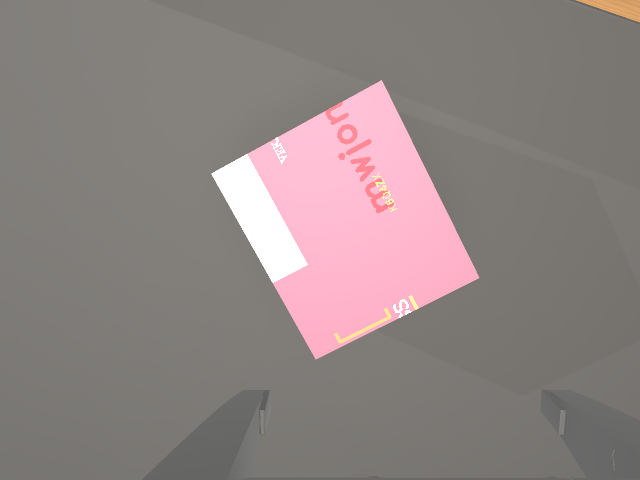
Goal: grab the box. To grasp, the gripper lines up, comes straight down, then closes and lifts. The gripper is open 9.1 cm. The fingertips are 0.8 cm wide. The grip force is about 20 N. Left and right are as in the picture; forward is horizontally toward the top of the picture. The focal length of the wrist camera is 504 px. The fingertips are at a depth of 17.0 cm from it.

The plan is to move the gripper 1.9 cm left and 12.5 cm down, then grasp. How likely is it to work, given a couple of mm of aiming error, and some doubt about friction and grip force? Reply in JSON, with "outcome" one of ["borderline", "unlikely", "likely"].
{"outcome": "unlikely"}

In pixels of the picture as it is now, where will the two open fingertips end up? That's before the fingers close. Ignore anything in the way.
(262, 296) and (419, 296)

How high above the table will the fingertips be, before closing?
3.7 cm
